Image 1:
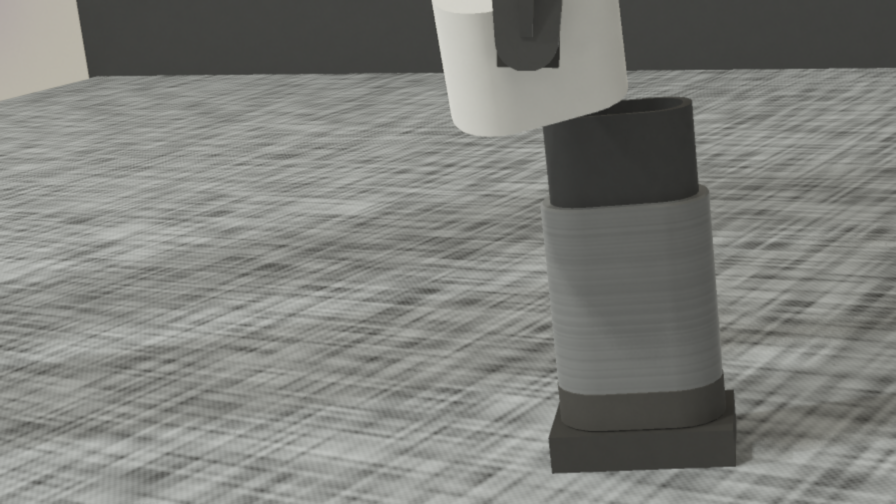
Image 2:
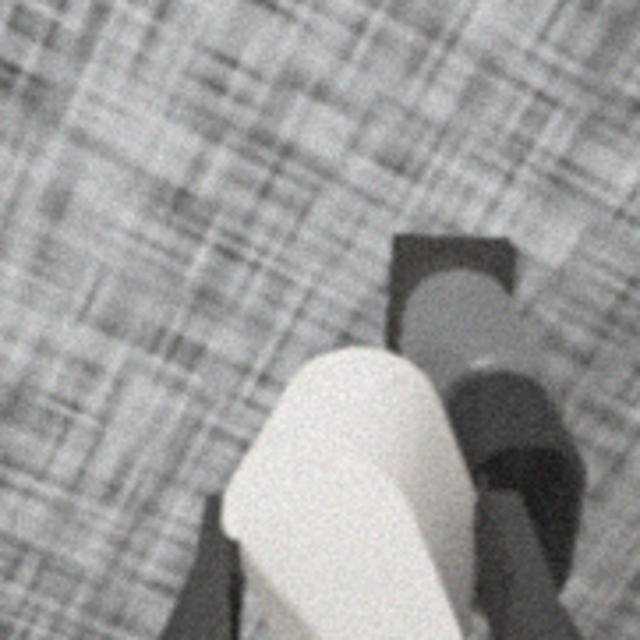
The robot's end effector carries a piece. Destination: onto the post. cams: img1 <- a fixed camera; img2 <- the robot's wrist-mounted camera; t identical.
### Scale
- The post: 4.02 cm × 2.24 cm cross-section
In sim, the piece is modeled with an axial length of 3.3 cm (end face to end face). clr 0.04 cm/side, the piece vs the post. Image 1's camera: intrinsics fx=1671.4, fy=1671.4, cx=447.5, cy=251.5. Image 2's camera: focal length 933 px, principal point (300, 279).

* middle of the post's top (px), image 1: (616, 107)
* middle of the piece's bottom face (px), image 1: (540, 103)
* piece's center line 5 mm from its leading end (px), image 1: (537, 85)
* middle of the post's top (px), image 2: (518, 527)
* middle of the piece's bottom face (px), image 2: (383, 467)
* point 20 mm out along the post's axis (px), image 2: (545, 600)
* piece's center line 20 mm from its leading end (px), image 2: (360, 535)
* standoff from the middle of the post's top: 0.74 cm
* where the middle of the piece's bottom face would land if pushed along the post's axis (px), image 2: (379, 444)
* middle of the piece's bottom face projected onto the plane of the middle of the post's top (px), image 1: (542, 131)
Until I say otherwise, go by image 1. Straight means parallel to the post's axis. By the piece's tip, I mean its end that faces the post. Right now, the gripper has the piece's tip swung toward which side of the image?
Right
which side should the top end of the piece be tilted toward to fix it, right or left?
right
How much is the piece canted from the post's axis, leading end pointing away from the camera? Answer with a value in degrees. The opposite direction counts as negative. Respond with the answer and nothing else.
14.9
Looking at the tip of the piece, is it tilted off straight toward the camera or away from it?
Away
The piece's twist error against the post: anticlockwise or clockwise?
The twist error is anticlockwise.
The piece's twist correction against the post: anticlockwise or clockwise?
The twist correction is clockwise.
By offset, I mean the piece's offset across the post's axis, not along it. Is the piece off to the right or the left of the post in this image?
The left
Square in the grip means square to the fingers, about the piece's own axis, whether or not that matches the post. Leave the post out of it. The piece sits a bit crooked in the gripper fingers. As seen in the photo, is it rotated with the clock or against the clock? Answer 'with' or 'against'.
against
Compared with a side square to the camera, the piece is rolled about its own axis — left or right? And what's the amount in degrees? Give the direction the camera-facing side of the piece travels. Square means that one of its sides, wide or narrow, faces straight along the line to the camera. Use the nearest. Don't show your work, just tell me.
16.6 deg right
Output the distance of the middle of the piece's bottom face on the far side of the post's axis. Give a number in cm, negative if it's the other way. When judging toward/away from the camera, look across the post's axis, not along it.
-2.51
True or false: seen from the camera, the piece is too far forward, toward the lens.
True
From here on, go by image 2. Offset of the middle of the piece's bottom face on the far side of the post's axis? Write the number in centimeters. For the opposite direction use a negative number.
-2.44
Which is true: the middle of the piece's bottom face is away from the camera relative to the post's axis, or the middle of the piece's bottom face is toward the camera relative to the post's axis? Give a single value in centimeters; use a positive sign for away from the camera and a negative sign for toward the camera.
-2.44
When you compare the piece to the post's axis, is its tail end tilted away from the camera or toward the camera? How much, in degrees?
5.1 deg toward
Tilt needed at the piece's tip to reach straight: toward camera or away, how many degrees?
Toward, 5.1°
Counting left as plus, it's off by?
20.4 mm
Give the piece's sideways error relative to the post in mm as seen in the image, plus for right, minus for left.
-20.4 mm
